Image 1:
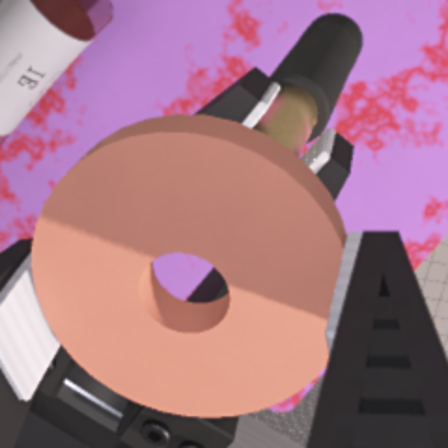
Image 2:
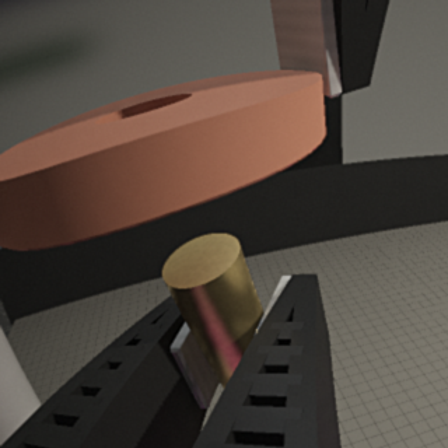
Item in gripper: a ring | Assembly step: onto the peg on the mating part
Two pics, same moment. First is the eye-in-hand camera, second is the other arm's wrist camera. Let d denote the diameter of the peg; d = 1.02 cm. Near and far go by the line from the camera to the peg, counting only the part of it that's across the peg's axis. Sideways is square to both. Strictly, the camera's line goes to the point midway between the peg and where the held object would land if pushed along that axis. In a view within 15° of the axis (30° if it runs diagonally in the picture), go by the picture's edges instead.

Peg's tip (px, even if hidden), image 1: [233, 216]
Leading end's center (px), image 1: [195, 266]
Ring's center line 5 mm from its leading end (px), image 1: [186, 289]
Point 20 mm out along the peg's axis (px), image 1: [186, 312]
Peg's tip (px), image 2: [200, 259]
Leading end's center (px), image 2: [153, 162]
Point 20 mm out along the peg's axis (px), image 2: [144, 103]
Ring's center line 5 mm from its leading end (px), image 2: [145, 117]
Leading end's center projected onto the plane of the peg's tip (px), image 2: [191, 257]
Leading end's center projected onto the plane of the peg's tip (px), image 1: [226, 208]

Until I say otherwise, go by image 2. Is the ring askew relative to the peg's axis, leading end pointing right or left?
Left

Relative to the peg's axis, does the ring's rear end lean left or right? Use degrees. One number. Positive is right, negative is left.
+6.8

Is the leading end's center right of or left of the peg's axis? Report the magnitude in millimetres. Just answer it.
Left, 1.0 mm

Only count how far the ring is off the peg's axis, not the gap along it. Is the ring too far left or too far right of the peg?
left

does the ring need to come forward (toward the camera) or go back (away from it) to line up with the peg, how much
forward, 1.2 mm

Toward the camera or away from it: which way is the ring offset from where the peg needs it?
Away

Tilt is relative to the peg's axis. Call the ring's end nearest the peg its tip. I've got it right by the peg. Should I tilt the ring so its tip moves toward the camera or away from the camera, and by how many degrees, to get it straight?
Tip away from the camera, 6.4°

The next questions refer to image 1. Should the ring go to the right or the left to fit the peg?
It should go to the right.

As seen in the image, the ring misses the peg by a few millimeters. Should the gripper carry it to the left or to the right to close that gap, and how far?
To the right, 1.4 mm

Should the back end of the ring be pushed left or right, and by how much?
Left, 3.2°

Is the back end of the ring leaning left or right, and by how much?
Right, 3.2°
